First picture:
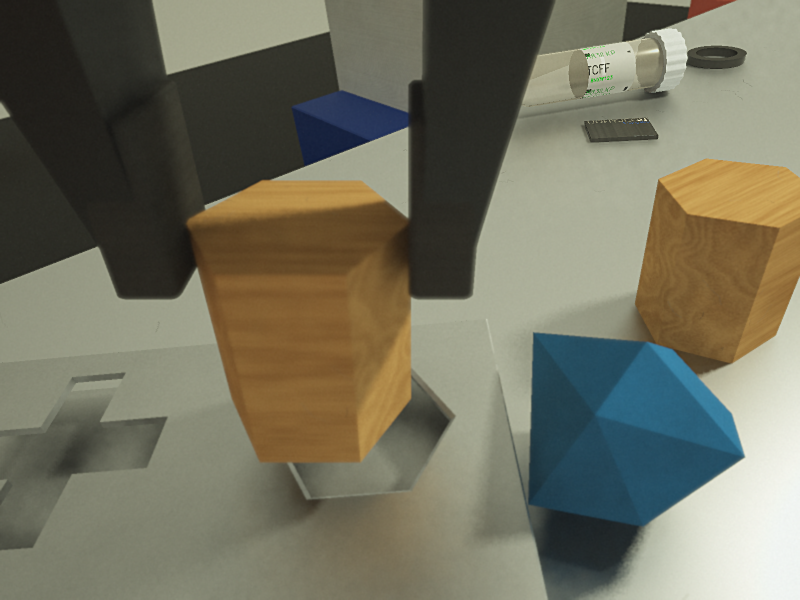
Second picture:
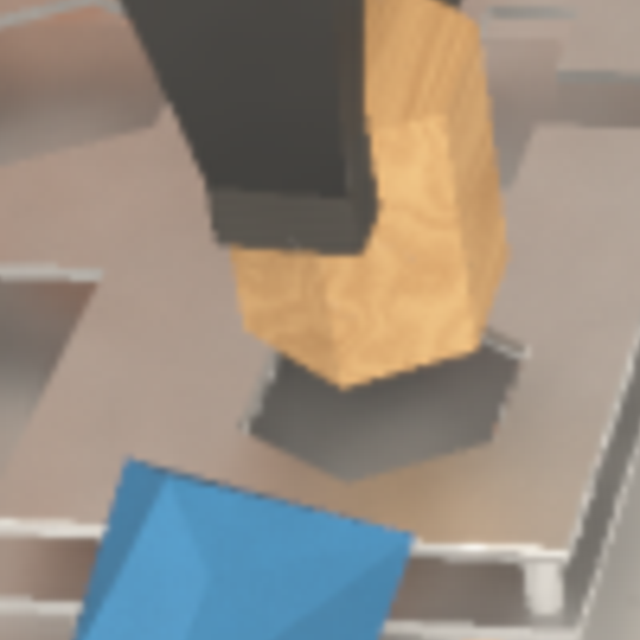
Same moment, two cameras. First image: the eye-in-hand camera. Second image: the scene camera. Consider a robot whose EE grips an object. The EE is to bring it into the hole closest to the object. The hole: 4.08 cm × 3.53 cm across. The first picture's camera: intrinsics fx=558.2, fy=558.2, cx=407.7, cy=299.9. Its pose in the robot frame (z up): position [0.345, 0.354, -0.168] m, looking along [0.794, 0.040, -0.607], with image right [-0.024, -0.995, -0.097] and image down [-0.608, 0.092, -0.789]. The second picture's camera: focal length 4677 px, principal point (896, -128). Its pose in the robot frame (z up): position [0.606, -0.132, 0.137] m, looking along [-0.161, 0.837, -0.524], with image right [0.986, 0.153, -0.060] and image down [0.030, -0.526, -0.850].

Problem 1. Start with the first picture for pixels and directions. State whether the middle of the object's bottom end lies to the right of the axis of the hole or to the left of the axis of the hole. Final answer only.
left
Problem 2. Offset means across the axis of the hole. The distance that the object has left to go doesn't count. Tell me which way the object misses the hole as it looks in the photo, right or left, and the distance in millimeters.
Left, 8 millimeters
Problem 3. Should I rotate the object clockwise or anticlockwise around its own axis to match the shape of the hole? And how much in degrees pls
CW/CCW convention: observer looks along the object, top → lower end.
1° anticlockwise
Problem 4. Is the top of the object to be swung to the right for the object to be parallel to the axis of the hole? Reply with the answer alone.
no
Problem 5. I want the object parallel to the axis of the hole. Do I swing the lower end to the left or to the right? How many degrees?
6° right
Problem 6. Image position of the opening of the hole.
(362, 423)
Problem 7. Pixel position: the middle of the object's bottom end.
(321, 398)
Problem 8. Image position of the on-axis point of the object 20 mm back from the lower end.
(311, 326)
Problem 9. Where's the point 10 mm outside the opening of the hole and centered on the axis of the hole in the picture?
(356, 394)
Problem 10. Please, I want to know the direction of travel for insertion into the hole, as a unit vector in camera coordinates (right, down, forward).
[0.10, 0.79, 0.61]
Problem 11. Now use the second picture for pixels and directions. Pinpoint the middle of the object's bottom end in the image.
(377, 292)
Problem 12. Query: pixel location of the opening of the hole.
(383, 387)
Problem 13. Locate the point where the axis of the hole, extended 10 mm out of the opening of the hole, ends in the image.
(375, 330)
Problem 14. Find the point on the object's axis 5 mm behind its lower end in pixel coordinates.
(373, 266)
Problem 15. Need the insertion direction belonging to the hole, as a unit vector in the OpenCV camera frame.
[0.06, 0.85, 0.52]
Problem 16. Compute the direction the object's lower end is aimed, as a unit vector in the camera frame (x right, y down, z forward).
[0.05, 0.79, 0.61]
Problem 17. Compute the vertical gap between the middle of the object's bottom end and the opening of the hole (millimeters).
11
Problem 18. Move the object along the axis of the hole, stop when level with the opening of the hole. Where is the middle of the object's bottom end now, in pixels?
(386, 354)
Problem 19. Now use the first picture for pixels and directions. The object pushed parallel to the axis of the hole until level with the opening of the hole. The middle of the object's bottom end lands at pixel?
(330, 431)
